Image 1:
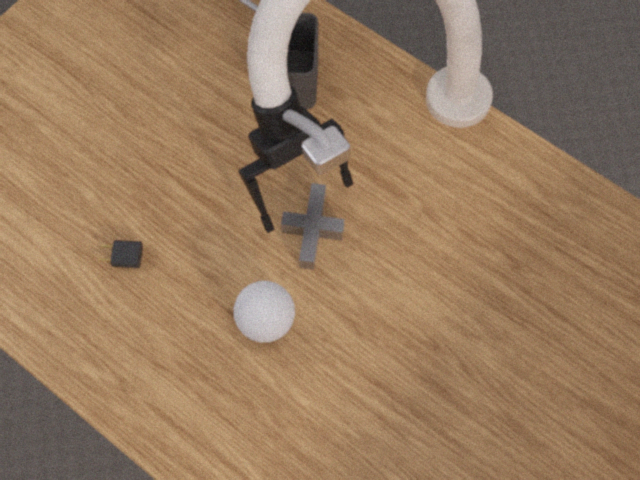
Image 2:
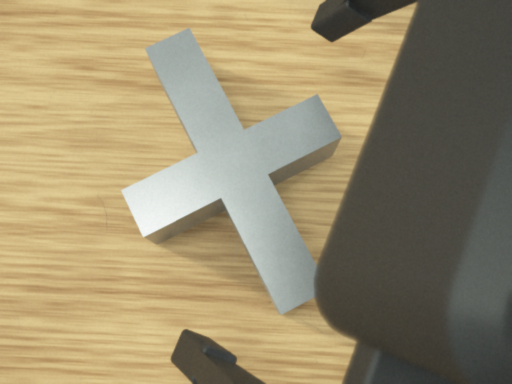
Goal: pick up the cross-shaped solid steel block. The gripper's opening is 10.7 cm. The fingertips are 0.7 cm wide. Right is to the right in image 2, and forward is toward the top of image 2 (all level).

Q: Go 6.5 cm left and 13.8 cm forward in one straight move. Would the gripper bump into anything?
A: Yes
